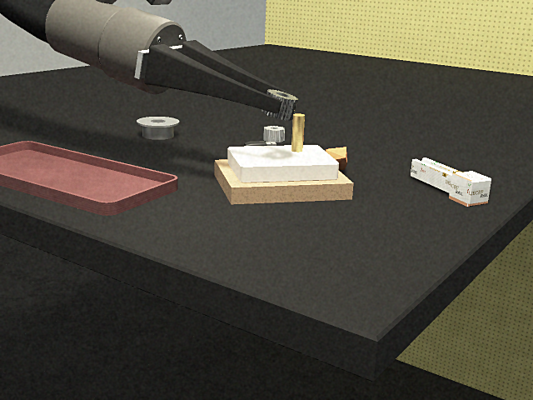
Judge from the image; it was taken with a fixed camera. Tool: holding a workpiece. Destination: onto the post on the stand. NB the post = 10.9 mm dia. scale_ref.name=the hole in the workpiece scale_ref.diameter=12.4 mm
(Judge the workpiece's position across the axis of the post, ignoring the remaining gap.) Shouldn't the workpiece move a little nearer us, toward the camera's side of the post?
No
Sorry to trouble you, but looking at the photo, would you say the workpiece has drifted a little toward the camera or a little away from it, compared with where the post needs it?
toward
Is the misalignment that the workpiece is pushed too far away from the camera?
No
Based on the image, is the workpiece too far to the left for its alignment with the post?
Yes
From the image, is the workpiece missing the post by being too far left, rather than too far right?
Yes
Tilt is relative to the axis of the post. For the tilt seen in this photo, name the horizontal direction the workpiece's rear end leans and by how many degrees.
Right, 14°
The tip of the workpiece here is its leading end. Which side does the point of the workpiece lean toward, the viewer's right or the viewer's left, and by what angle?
The viewer's left, 14°
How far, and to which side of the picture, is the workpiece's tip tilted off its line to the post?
14° to the left
